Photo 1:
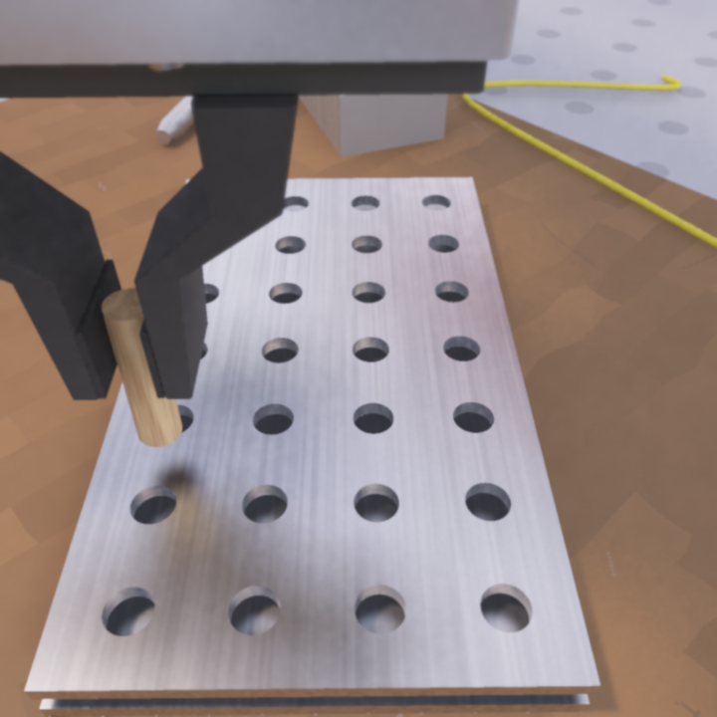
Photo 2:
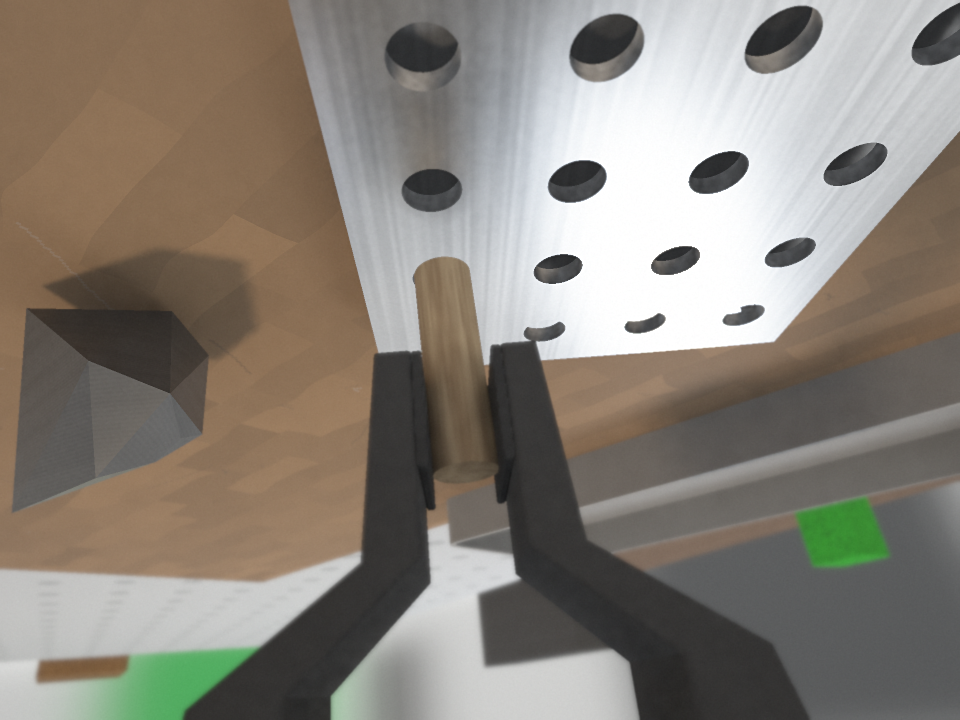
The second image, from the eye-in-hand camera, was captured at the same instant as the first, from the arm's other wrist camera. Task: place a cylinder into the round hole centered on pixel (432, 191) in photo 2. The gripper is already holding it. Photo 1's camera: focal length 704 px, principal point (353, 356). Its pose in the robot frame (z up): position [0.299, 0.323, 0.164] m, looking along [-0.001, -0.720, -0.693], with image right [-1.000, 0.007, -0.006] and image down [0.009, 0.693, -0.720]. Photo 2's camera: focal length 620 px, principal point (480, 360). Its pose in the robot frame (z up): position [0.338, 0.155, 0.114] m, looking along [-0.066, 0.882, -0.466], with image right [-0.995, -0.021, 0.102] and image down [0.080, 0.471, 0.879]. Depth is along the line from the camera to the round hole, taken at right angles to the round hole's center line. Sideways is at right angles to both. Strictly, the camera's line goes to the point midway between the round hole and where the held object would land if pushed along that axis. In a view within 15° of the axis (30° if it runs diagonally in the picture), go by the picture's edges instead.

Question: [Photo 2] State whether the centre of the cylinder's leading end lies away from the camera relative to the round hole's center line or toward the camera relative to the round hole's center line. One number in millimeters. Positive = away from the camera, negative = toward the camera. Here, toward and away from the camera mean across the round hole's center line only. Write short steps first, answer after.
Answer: Photo 2: tip at (442, 274), round hole at (432, 191)
Photo 1: tip at (160, 430), round hole at (173, 419)
Let g be the gap along the axis, d the offset away from photo 2's camera, and s the offset to the right in photo 2
s ≈ 0.4 mm
In photo 2 it looks 12.4 mm out along the axis: 0.73 g + 0.69 d = 12.4
In photo 1 it looks -1.3 mm out along the axis: 0.68 g - 0.69 d - 0.25 s = -1.3
Solving: g = 7.9 mm, d = 9.6 mm
Answer: 9.6

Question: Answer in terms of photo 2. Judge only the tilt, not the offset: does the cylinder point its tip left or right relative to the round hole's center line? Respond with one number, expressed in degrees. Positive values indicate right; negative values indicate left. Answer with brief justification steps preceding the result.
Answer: Tip at (442, 274)
30 mm back along its center line: (465, 458)
If it were straight, that would be at (458, 460)
The difference has a component of 6.3 px right
At about 7.64 px/mm, that's 6.3 / 7.64 = 0.8 mm
Its rear end leans asin(0.8 / 30) = 2° that way, so its tip points left
Answer: -2
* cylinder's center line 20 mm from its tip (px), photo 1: (141, 356)
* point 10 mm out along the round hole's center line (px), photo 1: (164, 387)
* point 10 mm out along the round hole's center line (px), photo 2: (436, 245)
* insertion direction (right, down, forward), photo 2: [-0.10, -0.88, 0.47]
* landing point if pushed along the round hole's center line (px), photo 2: (438, 233)
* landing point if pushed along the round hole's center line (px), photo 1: (167, 455)
